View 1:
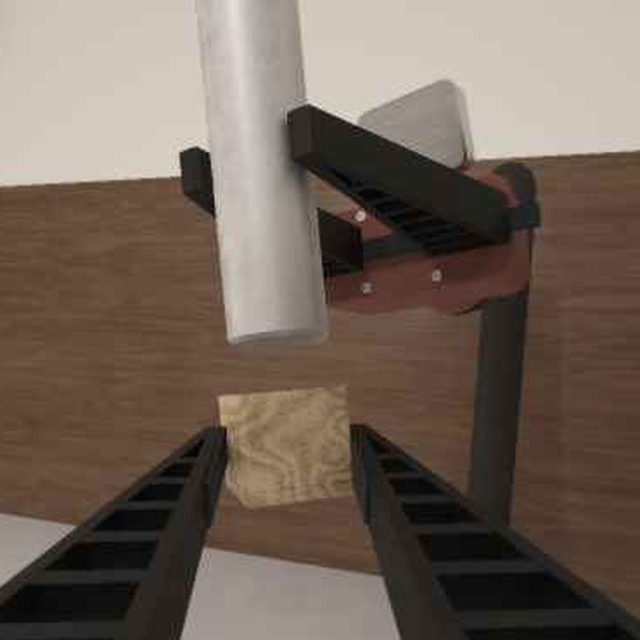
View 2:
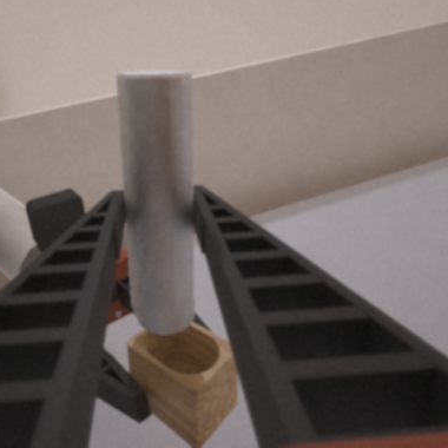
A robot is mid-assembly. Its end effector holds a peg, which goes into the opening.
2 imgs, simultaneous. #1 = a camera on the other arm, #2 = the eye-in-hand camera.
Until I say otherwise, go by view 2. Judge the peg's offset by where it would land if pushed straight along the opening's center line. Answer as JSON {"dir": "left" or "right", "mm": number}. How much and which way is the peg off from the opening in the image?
{"dir": "left", "mm": 7.7}

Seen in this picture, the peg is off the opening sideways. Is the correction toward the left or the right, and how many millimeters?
Toward the right, 7.7 mm

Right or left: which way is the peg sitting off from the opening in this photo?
left

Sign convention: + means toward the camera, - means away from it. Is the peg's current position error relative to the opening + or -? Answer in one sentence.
The error is -.

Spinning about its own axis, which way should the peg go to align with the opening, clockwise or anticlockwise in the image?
It should go anticlockwise.

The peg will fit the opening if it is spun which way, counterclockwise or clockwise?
counterclockwise

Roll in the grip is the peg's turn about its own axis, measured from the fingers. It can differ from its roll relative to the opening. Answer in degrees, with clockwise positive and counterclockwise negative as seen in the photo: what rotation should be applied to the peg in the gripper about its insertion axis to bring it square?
+16.5°
